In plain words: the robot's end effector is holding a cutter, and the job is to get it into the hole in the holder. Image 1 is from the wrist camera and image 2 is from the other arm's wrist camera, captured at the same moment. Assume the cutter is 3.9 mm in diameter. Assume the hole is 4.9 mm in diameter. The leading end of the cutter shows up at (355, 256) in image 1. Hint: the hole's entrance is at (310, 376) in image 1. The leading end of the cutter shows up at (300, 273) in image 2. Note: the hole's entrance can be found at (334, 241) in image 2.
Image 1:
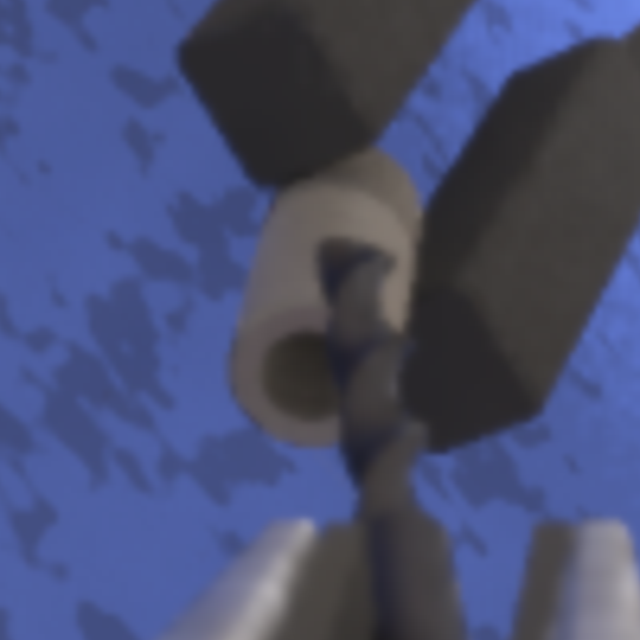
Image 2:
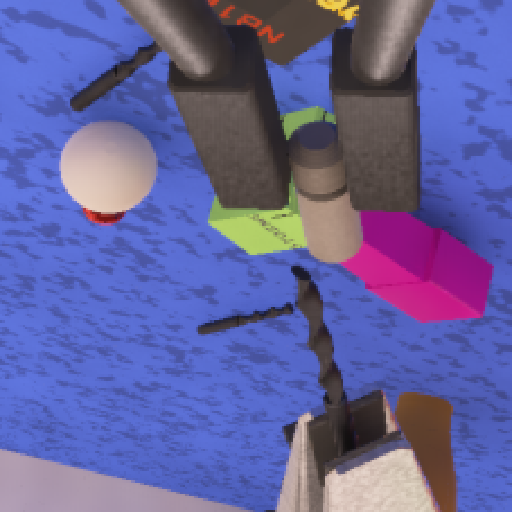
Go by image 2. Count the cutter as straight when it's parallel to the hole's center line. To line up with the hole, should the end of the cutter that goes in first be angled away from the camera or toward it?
toward
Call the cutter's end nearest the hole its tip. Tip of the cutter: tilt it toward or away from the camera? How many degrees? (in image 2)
Toward, 7°
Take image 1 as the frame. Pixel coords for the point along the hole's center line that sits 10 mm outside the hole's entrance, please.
(291, 464)
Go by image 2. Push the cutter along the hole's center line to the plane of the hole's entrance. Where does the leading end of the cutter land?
(300, 271)
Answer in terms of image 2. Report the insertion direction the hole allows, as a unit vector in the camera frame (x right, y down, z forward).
[0.00, -0.60, -0.80]
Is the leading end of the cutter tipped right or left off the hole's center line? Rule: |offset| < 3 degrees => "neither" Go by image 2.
neither
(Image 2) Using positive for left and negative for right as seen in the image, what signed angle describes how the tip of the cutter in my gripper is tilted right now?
2°
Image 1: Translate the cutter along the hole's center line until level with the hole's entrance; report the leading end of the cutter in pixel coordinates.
(356, 253)
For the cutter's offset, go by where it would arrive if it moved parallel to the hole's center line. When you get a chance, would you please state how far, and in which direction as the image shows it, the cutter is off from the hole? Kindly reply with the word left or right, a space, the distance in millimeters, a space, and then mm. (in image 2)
left 6 mm
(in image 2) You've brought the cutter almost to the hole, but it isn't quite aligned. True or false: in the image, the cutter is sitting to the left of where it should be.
True
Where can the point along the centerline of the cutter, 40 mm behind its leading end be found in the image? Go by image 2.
(342, 427)
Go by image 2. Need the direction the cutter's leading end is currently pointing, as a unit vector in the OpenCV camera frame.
[-0.06, -0.69, -0.72]
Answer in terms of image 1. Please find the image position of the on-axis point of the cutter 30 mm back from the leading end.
(400, 534)
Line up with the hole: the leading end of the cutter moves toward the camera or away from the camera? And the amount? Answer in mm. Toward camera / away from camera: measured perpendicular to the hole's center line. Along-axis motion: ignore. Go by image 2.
away, 4 mm
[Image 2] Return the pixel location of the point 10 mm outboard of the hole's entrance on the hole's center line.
(341, 278)
